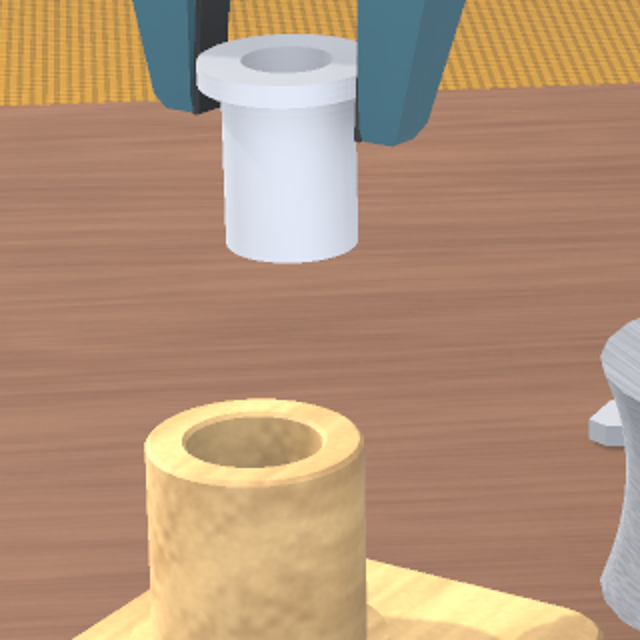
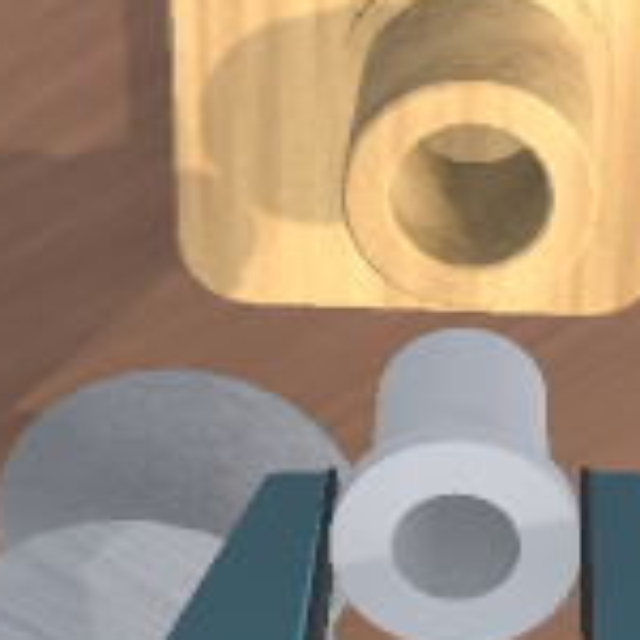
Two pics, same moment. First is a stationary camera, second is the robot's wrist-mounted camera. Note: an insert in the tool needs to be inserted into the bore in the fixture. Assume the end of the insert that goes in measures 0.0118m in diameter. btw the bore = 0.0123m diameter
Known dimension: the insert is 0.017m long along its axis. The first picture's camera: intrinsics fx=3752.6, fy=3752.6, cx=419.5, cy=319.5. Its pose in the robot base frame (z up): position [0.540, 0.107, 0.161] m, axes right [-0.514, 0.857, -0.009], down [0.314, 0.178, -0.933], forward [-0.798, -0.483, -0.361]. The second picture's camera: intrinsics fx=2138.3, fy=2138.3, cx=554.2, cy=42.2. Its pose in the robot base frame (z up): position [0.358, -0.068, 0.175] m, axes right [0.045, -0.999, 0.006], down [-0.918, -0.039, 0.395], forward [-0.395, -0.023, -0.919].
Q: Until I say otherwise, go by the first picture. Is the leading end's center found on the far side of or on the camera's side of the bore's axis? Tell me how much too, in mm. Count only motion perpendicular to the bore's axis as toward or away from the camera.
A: Far side, 6.2 mm

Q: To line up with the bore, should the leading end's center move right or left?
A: Left

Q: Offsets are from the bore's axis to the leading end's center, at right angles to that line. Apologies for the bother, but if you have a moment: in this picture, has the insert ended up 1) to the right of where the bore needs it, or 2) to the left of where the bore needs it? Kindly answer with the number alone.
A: 1

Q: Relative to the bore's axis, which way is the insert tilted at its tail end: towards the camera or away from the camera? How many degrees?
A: 0°

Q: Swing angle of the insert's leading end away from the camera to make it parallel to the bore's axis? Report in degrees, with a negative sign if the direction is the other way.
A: 0

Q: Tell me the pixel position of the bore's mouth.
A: [254, 439]

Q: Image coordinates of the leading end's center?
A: [292, 240]

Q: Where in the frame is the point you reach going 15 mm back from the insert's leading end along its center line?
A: [287, 80]

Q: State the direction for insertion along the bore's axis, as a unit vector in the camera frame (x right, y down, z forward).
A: [0.01, 0.93, 0.36]

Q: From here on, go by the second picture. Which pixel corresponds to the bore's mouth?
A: [469, 199]

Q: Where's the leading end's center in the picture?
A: [462, 400]

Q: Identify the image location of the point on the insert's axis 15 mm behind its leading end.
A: [456, 529]

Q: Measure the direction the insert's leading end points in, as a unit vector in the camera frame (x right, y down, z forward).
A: [-0.01, -0.40, 0.92]

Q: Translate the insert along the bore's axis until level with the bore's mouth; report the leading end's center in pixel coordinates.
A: [469, 283]

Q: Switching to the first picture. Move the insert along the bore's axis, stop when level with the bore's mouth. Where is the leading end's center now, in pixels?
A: [296, 411]

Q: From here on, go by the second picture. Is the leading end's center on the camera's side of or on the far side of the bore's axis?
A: Far side

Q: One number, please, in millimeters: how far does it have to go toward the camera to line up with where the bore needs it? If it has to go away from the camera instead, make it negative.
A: +7.3 mm
